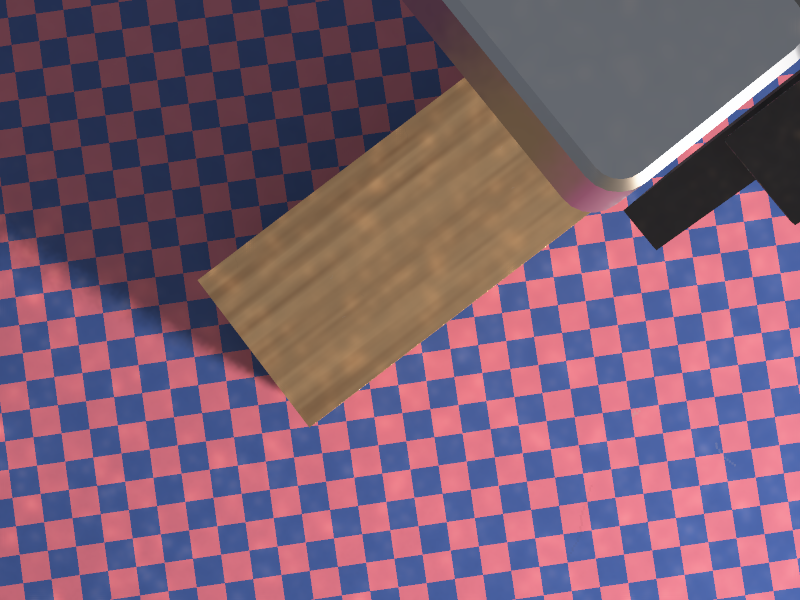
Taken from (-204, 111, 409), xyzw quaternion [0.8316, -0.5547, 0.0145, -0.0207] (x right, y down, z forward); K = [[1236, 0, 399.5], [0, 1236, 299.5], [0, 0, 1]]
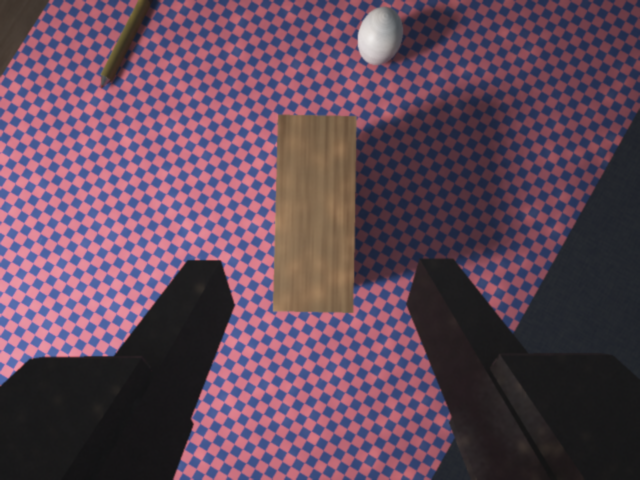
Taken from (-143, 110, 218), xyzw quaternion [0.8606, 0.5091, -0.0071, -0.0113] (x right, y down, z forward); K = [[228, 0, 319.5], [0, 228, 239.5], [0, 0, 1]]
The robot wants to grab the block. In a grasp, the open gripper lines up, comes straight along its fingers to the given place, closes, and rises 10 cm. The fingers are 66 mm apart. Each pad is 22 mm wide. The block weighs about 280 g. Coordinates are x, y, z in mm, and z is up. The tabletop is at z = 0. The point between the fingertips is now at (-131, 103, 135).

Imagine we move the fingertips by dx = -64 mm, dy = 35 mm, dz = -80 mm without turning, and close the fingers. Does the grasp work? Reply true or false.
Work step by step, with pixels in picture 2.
Open fingertips: (274, 163) and (365, 162)
Their height above the table: 55 mm
Way in: clear.
The fingers overlap it by 32 mm from their tips.
Width at the pads: 50 mm
Once gripped, the pads press on it head-on.
Weight: about 280 g
Center of mass: (316, 219)
The pads can hold that.
Answer: true
